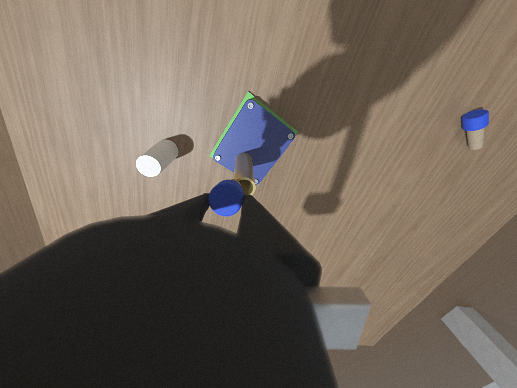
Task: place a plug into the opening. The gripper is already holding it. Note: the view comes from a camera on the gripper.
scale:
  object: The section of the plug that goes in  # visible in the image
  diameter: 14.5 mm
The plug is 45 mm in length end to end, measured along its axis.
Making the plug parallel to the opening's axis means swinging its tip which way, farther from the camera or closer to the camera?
Closer

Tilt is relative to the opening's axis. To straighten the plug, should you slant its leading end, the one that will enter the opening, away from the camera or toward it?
toward

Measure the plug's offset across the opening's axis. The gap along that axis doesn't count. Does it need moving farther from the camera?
Yes.

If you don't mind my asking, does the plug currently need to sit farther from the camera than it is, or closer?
farther
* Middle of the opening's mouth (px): (244, 188)
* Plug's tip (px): (233, 186)
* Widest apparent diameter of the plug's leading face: 15 px
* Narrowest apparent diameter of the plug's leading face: 14 px
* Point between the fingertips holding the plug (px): (228, 196)
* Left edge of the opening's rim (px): (235, 187)
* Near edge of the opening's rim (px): (244, 179)
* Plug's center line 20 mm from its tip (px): (230, 191)
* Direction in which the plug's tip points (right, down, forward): [-0.02, -0.22, 0.98]
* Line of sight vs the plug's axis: 12°
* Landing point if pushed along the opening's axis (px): (233, 185)
